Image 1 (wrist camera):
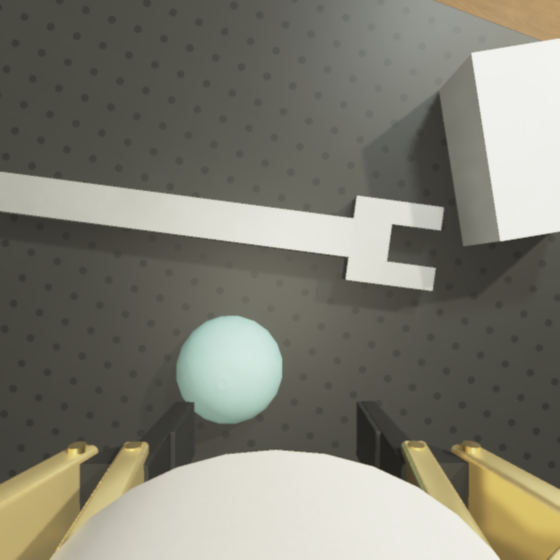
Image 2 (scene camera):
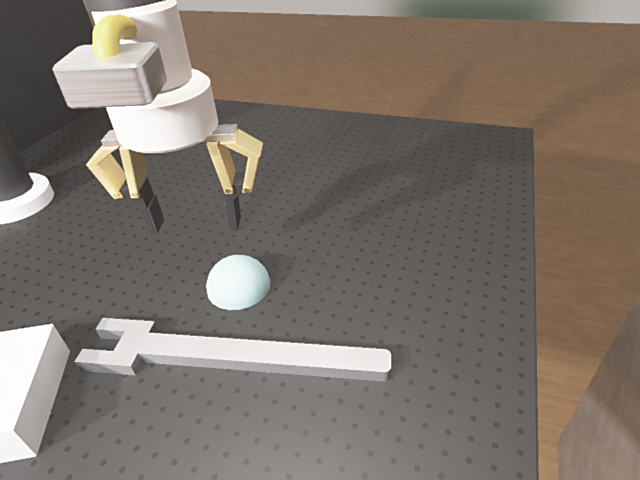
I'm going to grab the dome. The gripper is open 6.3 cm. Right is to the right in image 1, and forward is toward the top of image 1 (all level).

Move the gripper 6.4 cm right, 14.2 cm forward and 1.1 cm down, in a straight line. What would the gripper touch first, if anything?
Nothing

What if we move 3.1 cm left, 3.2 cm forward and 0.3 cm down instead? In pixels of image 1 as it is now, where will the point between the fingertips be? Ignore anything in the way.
(197, 346)

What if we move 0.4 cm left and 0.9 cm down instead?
(266, 418)

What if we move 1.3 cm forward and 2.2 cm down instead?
(275, 378)

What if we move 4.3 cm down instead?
(275, 391)

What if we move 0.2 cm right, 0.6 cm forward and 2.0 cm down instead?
(279, 395)

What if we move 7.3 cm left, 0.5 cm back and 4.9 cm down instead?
(135, 397)

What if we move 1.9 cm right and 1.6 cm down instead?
(319, 412)
